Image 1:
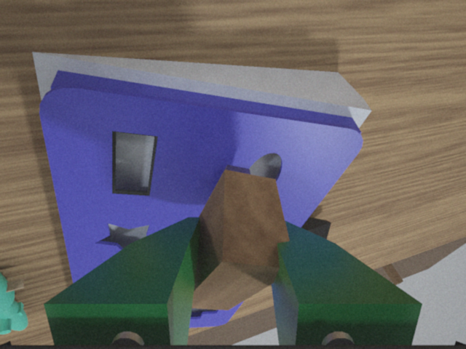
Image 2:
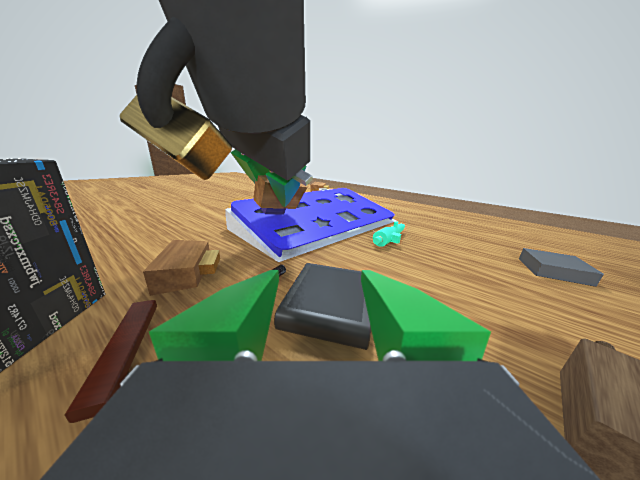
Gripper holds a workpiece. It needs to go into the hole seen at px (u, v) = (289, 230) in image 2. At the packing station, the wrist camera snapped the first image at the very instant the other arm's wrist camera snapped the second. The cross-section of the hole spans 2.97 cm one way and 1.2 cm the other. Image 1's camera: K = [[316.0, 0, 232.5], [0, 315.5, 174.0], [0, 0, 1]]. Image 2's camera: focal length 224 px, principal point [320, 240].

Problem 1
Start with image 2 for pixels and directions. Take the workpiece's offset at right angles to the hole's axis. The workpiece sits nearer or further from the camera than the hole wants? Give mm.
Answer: Further, 27.6 mm.
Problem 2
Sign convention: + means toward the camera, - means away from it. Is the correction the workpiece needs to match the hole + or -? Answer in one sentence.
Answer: The correction is +.
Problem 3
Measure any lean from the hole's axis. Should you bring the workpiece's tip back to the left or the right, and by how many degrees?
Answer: The right, 10°
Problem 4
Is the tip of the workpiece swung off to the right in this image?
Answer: No.
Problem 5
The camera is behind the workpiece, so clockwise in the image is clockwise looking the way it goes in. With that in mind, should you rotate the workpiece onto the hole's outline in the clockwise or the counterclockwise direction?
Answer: Rotate it in the counterclockwise direction.
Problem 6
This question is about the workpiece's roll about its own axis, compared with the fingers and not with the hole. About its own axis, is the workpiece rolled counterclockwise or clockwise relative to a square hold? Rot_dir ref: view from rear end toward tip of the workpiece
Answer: Clockwise
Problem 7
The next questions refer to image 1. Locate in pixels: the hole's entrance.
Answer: [133, 167]
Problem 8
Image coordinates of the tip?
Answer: [227, 184]
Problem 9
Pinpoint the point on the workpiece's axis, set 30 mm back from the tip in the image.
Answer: [226, 262]
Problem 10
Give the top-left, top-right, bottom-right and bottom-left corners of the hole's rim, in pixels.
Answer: [115, 133], [154, 138], [147, 194], [114, 192]
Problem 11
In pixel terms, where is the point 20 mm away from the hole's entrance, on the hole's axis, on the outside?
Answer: [128, 214]
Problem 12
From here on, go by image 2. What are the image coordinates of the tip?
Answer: [272, 212]
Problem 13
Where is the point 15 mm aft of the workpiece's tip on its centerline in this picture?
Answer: [276, 201]
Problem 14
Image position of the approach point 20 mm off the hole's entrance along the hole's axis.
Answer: [292, 213]
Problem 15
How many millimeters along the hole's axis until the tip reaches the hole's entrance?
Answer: 3.9 mm
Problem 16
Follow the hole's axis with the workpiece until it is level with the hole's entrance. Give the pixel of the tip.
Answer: [272, 215]
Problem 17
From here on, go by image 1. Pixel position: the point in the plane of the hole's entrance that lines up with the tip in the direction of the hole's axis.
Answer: [226, 176]
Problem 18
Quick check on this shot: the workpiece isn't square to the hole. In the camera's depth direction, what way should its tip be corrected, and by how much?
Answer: Away from the camera, 8°
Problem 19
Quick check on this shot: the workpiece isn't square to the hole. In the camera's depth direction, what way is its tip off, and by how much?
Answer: Toward the camera, 8°
